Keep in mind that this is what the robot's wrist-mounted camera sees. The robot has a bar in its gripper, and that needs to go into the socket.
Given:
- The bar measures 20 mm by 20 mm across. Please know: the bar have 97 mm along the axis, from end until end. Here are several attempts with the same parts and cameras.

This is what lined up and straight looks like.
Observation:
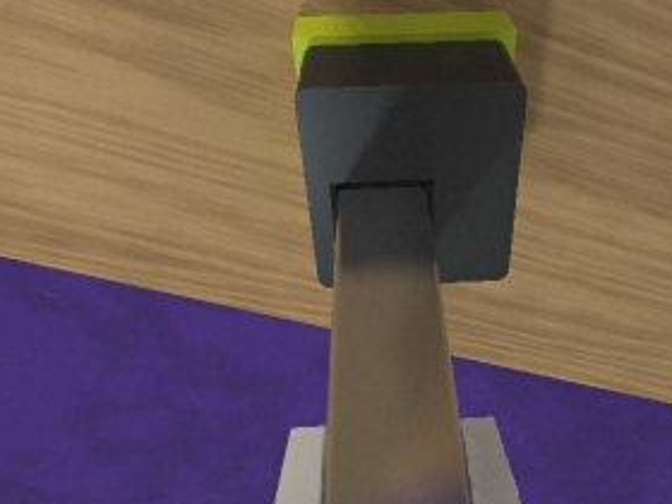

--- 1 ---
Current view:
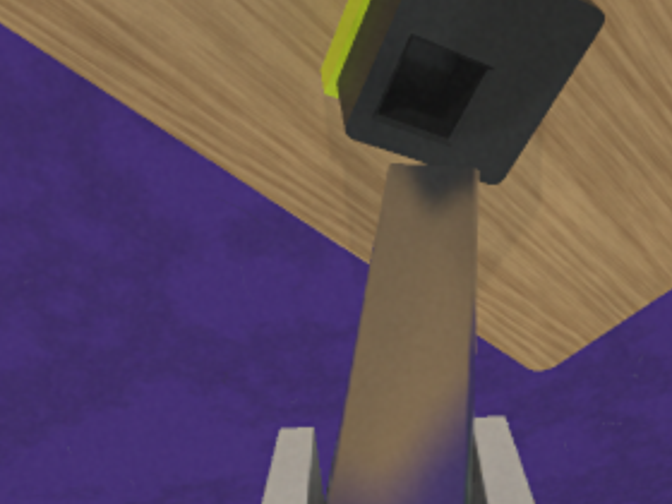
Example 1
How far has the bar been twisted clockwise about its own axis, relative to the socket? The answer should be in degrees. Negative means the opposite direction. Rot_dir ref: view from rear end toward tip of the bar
-26.1
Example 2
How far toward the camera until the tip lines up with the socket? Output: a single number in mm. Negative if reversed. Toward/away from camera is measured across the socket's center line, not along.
+9.4
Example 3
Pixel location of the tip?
(432, 202)
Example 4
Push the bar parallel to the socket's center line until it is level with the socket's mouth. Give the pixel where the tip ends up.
(411, 138)
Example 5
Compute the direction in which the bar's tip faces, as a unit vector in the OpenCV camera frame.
[0.08, -0.71, 0.70]
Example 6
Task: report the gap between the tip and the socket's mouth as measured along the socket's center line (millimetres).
28.1 mm

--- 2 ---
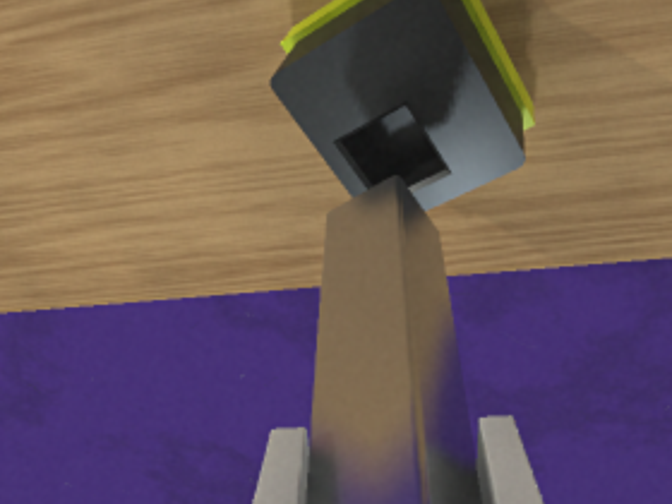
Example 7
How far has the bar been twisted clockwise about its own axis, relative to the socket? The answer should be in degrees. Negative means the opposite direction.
+0.8
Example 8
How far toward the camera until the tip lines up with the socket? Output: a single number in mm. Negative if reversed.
+1.6
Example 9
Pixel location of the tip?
(383, 225)
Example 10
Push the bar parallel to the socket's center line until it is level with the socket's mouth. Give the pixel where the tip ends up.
(398, 164)
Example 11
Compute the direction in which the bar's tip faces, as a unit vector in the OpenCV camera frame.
[-0.06, -0.63, 0.77]
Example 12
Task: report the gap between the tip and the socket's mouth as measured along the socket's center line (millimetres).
29.1 mm

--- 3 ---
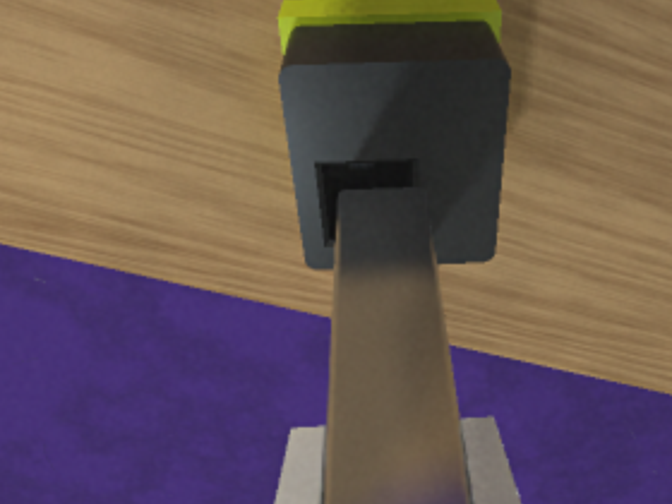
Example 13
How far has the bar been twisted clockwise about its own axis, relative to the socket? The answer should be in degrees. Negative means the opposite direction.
0.0
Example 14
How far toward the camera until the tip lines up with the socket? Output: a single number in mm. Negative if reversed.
+3.5
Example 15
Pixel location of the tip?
(383, 225)
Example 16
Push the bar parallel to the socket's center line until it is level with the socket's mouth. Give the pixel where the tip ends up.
(383, 217)
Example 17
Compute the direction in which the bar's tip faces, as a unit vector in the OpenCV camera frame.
[-0.06, -0.63, 0.77]
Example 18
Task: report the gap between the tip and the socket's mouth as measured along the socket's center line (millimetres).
3.5 mm

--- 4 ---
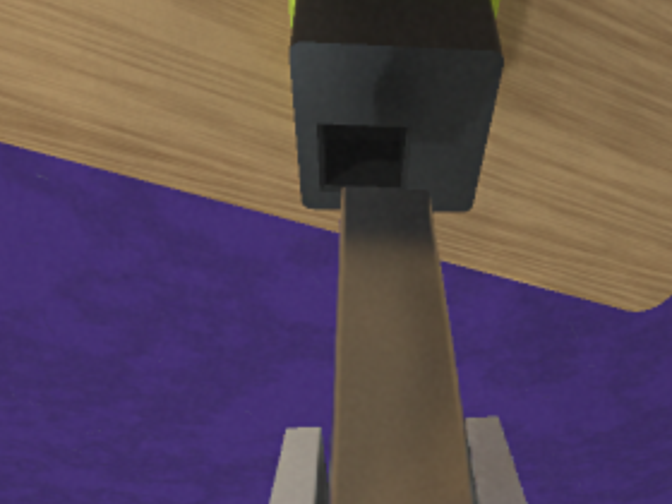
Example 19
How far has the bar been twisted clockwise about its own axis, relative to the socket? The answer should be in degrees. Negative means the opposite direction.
+1.3
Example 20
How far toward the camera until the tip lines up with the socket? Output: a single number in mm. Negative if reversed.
-2.2
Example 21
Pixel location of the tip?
(383, 225)
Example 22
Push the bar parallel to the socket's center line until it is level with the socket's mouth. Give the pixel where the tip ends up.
(382, 154)
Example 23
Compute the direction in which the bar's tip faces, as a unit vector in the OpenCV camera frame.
[-0.06, -0.63, 0.77]
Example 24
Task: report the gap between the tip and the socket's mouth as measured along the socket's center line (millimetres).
24.1 mm

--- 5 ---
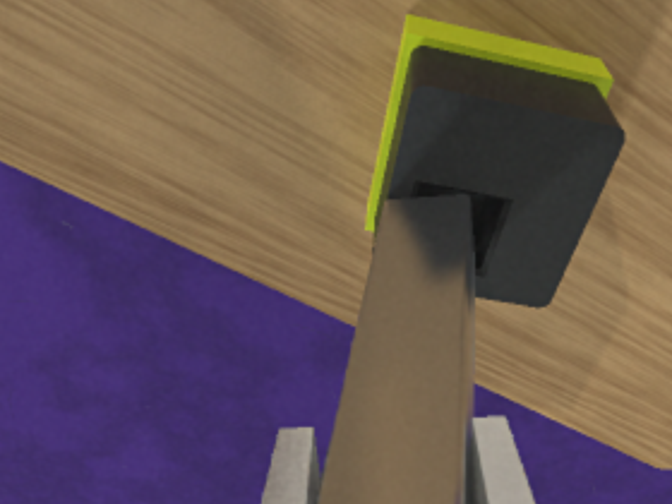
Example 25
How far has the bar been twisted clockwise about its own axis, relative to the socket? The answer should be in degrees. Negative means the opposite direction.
-19.3
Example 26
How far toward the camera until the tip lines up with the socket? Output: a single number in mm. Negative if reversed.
-1.0
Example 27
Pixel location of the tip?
(430, 234)
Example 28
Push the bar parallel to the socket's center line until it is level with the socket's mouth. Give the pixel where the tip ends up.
(430, 229)
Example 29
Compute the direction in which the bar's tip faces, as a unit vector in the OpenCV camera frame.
[0.08, -0.60, 0.79]
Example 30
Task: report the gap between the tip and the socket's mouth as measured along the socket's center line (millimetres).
1.9 mm

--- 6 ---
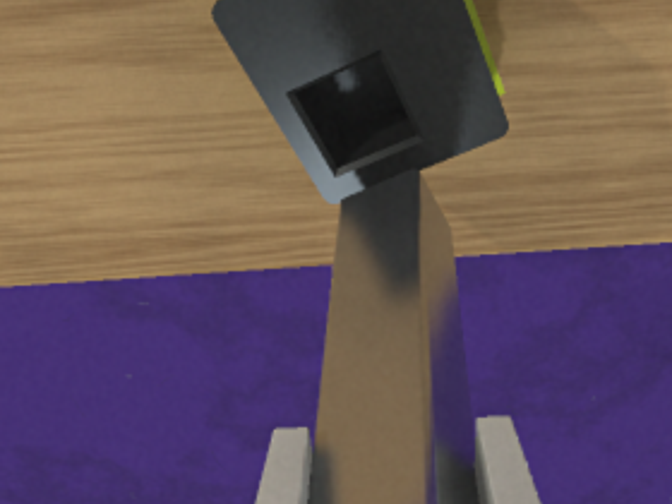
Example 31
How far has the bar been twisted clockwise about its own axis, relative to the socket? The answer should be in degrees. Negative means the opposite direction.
-2.3
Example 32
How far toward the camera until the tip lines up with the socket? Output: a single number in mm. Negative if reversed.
+19.5
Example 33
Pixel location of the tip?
(396, 216)
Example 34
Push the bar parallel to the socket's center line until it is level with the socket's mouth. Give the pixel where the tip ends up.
(395, 191)
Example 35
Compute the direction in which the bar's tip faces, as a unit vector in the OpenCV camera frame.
[-0.02, -0.66, 0.75]
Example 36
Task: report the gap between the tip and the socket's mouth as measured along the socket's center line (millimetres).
11.1 mm

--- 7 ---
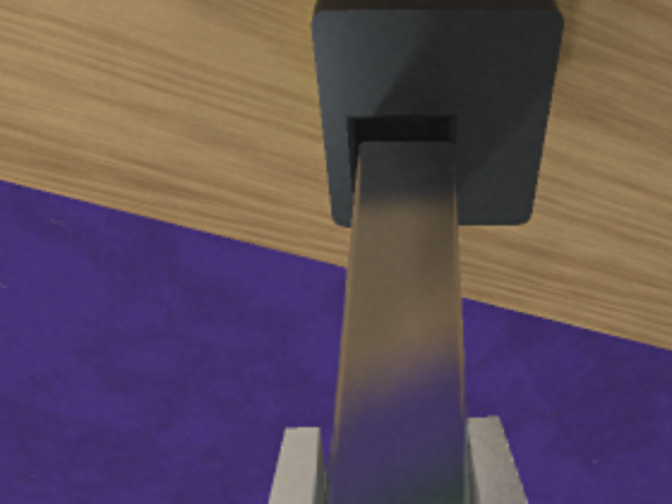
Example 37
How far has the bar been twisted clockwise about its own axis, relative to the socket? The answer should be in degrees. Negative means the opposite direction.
-0.6
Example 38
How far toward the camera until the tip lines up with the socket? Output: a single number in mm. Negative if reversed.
+1.6
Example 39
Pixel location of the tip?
(407, 178)
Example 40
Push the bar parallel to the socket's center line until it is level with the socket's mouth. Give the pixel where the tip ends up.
(406, 168)
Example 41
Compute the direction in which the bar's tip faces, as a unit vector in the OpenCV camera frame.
[0.01, -0.78, 0.63]
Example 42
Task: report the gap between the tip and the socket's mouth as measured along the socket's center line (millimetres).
3.7 mm
